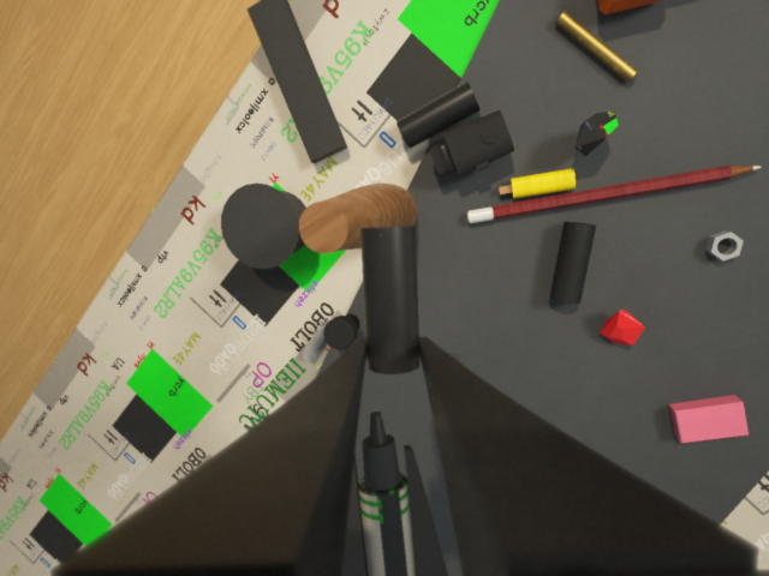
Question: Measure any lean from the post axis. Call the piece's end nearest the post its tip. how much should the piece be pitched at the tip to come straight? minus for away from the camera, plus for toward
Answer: +3.1°
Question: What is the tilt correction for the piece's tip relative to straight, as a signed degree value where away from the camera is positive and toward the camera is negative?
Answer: -3.1°
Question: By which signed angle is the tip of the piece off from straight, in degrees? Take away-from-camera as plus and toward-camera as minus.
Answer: +3.1°
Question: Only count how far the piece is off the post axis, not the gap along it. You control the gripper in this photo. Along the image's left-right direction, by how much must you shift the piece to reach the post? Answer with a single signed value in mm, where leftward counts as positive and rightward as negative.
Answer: +6.9 mm
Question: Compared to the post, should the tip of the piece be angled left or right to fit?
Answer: Right.
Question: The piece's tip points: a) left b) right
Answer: a
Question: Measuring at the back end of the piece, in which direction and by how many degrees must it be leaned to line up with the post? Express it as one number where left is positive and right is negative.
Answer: +3.4°
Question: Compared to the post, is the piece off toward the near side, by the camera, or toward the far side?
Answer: Toward the far side, 4.9 mm.
